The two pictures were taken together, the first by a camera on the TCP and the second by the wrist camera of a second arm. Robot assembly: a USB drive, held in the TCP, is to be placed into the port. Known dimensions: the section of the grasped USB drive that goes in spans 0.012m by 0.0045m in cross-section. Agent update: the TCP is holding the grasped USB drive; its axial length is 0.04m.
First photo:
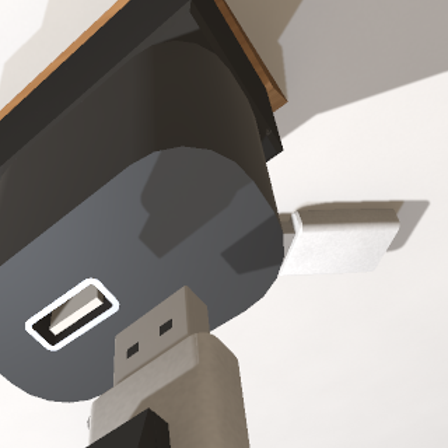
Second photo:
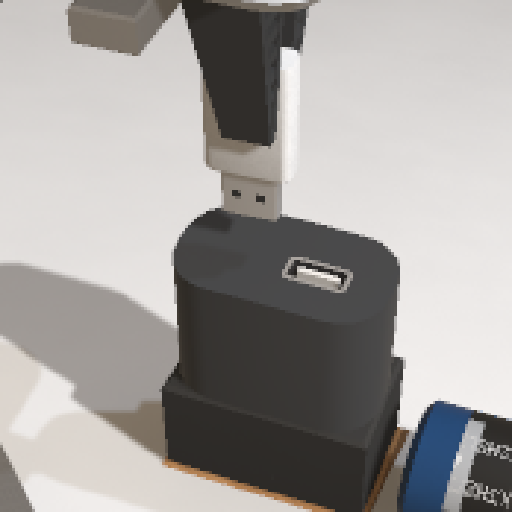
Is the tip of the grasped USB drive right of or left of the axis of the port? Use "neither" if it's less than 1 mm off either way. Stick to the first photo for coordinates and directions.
right
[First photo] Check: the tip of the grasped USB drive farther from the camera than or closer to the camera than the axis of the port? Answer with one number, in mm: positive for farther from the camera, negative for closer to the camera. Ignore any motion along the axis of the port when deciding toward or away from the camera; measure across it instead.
-9
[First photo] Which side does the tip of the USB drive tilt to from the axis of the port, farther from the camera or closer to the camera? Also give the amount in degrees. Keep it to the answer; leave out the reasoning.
0 degrees
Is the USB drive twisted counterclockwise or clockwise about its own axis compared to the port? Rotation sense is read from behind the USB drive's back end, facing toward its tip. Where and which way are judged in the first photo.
counterclockwise
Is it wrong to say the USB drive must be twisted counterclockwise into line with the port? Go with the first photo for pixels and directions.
Yes
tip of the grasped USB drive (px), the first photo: (160, 321)
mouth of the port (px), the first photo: (71, 316)
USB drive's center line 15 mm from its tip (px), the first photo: (162, 402)
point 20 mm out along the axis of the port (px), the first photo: (61, 409)
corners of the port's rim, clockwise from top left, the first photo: (29, 326), (92, 282), (114, 305), (52, 346)
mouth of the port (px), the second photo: (317, 274)
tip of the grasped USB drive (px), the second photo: (252, 209)
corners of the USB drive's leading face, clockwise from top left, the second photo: (229, 197), (283, 209), (276, 222), (221, 210)
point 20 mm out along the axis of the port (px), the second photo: (320, 205)
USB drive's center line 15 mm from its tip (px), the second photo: (251, 154)
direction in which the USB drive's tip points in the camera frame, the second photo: [-0.10, 0.77, 0.63]
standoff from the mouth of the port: 13 mm
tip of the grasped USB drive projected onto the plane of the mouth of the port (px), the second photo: (253, 252)
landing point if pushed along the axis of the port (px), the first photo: (158, 266)
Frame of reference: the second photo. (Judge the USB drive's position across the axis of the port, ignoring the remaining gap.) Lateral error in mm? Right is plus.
-14 mm
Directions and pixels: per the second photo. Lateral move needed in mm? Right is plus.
14 mm
